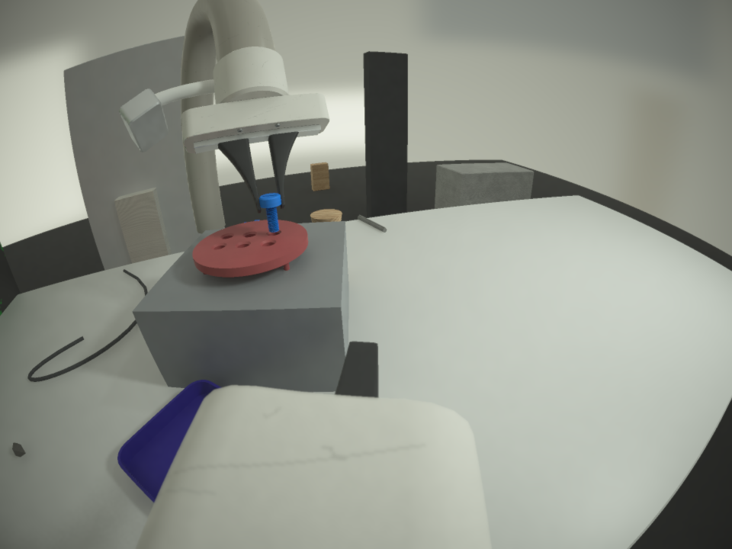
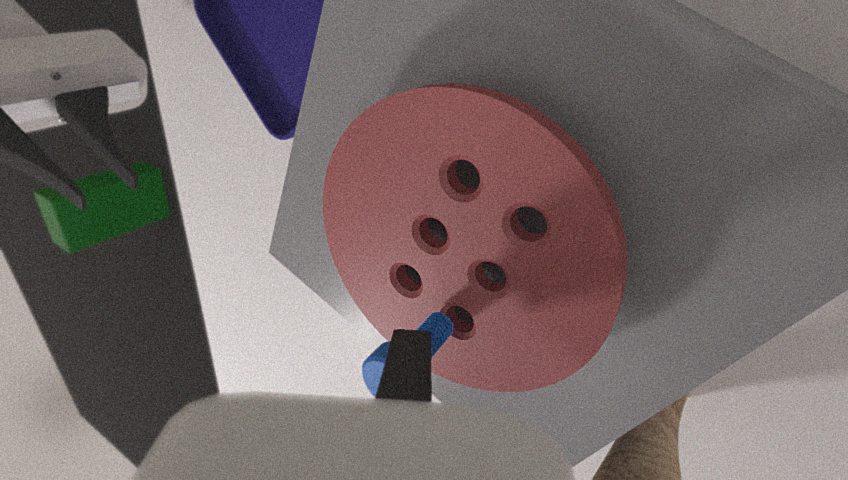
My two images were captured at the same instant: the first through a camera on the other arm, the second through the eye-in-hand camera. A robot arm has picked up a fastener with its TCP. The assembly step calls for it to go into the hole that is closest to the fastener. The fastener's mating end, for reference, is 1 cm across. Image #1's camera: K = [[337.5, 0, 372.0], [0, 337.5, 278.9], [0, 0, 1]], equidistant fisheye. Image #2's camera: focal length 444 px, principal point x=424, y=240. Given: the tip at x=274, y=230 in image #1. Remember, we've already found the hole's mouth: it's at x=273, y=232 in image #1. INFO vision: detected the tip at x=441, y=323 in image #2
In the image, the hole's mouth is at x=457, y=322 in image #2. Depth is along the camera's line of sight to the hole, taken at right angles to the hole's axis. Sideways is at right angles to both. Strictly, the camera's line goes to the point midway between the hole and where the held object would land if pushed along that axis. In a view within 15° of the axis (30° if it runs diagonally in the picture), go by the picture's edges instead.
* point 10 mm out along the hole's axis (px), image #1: x=272, y=222
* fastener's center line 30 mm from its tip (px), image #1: x=269, y=198
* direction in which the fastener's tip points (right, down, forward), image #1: [0.02, 0.87, 0.50]
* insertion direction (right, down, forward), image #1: [0.02, 0.87, 0.50]
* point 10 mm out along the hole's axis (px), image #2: x=443, y=338
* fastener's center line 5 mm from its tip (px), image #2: x=434, y=331
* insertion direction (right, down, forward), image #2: [0.52, -0.40, 0.75]
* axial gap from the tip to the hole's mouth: 3.5 mm
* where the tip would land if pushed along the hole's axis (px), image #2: x=446, y=317
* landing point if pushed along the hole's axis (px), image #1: x=274, y=234

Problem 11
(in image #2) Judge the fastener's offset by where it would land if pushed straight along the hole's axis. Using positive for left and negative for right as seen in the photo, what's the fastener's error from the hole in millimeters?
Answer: +3.7 mm

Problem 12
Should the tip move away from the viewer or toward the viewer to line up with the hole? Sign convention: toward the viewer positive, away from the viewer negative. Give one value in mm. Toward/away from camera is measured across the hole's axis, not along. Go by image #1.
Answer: -4.1

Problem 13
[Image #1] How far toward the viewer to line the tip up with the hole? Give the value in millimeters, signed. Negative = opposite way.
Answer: -4.1
